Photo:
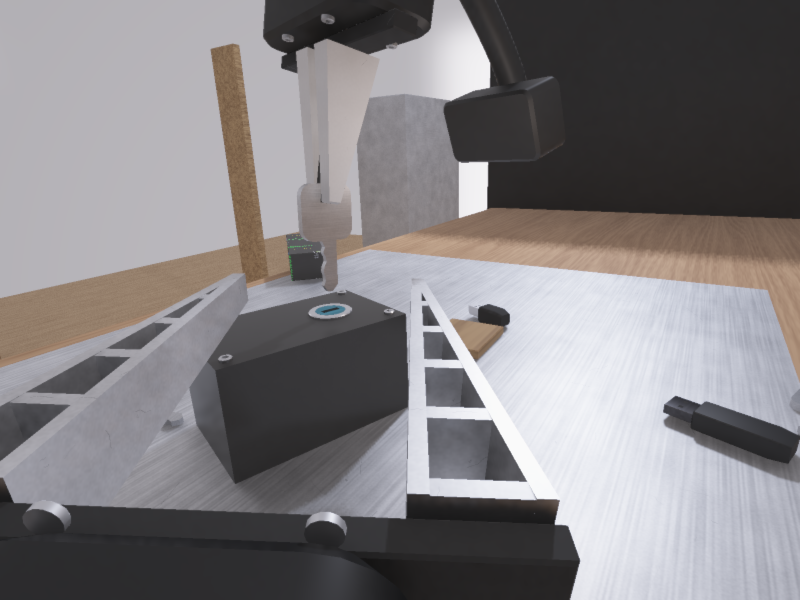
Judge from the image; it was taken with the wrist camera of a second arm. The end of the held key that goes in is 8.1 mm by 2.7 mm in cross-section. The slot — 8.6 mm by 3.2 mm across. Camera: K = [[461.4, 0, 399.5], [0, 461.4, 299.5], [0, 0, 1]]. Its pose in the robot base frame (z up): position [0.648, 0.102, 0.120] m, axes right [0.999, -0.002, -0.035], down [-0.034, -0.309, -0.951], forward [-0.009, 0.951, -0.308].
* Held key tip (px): [329, 290]
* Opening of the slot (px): [330, 310]
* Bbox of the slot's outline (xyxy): [320, 307, 340, 313]
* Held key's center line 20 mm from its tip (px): [327, 247]
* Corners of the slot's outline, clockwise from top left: [320, 311], [336, 307], [340, 308], [323, 313]
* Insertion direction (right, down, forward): [0.03, 0.95, 0.31]
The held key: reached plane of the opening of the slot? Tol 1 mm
No
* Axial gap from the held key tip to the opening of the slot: 9.1 mm
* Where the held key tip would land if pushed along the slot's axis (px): [330, 309]
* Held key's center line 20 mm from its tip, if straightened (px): [325, 248]
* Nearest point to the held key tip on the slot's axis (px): [328, 291]
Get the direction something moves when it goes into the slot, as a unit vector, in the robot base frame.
[0.00, 0.00, -1.00]
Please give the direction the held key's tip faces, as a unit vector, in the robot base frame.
[-0.03, -0.05, -1.00]
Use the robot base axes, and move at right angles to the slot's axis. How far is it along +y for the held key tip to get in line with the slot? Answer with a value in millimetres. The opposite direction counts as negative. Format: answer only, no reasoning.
-1.5
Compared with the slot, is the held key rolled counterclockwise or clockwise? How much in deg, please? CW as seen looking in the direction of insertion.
0°
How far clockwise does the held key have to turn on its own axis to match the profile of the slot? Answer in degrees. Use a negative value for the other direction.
0
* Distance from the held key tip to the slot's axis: 1.5 mm
